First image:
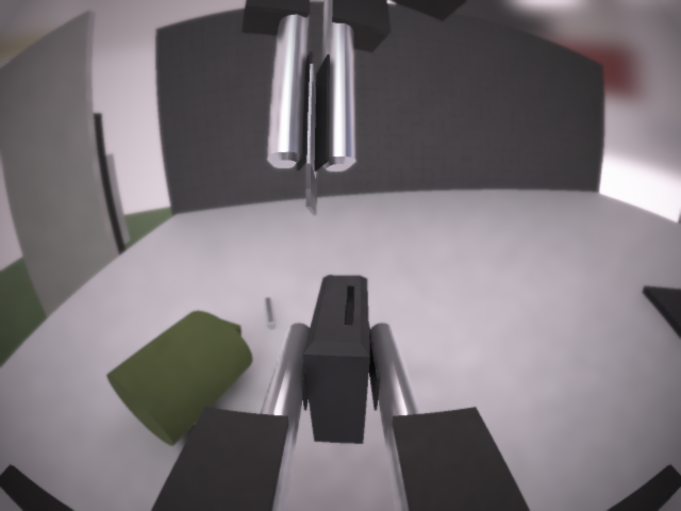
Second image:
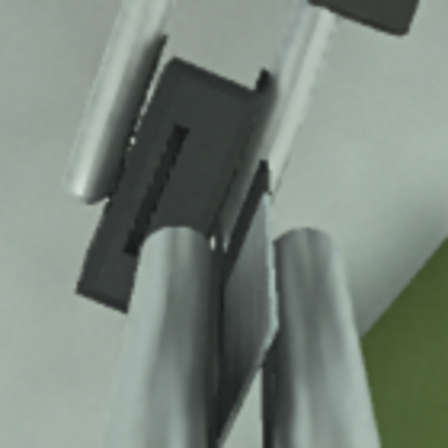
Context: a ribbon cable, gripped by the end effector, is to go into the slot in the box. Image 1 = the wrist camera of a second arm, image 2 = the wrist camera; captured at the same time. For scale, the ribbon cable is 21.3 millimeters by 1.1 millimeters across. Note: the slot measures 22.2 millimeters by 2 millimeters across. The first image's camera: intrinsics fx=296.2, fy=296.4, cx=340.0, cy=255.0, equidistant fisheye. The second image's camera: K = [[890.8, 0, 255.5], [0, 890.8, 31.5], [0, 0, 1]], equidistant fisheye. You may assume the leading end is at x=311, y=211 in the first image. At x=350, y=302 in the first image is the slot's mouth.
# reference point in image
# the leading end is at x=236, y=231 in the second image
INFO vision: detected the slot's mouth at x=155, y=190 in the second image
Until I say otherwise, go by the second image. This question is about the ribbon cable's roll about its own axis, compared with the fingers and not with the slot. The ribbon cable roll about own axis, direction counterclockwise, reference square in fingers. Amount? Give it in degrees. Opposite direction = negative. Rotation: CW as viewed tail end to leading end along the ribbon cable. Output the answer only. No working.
-19
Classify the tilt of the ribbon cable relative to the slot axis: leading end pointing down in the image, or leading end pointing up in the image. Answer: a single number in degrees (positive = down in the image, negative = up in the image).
-19
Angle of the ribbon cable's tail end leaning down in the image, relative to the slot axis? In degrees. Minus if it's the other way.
19
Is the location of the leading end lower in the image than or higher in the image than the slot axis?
Lower
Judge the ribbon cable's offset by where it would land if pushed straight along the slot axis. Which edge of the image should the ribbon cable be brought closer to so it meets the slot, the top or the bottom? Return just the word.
top
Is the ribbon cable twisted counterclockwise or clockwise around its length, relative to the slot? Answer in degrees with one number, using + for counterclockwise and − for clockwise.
5
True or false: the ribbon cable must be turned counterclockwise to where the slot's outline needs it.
False
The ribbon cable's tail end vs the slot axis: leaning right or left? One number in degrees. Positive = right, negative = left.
-7
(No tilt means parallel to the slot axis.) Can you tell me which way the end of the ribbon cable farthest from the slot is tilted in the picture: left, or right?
Left
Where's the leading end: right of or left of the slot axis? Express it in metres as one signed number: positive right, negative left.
0.0097
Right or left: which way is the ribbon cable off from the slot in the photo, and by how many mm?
Right, 9.7 mm
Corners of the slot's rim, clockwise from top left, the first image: x=348, y=285, x=354, y=285, x=352, y=324, x=344, y=324
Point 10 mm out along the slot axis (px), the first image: x=350, y=272
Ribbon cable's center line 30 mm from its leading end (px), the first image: x=313, y=106
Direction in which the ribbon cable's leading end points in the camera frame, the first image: [0.00, 1.00, 0.04]
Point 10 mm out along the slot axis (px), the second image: x=157, y=197
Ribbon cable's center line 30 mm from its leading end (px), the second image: x=234, y=367
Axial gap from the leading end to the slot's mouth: 0.0280 m
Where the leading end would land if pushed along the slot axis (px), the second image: x=216, y=205
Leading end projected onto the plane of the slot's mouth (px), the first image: x=316, y=304
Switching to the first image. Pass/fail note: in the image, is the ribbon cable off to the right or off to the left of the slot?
Off to the left
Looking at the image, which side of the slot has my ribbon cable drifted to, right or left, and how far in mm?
Left, 10.0 mm
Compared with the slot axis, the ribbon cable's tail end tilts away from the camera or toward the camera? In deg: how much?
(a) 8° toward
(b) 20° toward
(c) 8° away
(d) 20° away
d
